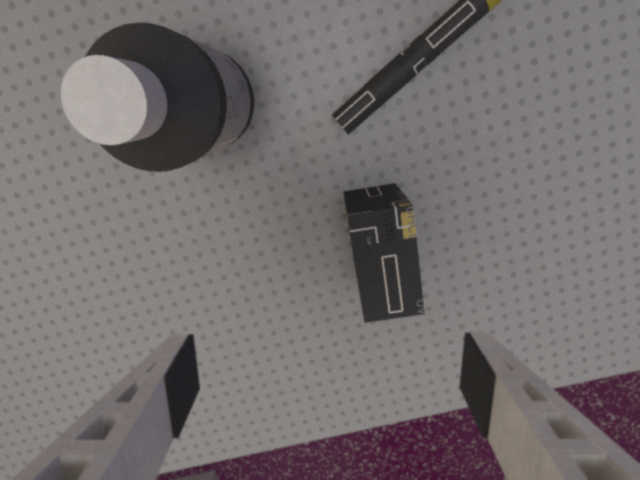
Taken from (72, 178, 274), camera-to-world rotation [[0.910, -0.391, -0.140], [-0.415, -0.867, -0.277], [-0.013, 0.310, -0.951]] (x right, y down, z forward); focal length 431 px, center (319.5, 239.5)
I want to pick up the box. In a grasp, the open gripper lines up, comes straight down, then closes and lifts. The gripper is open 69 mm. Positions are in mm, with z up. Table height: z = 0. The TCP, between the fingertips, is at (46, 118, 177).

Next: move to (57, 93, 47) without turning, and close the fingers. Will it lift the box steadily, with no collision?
Yes

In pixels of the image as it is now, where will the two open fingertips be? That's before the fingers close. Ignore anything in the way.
(302, 255) and (425, 254)
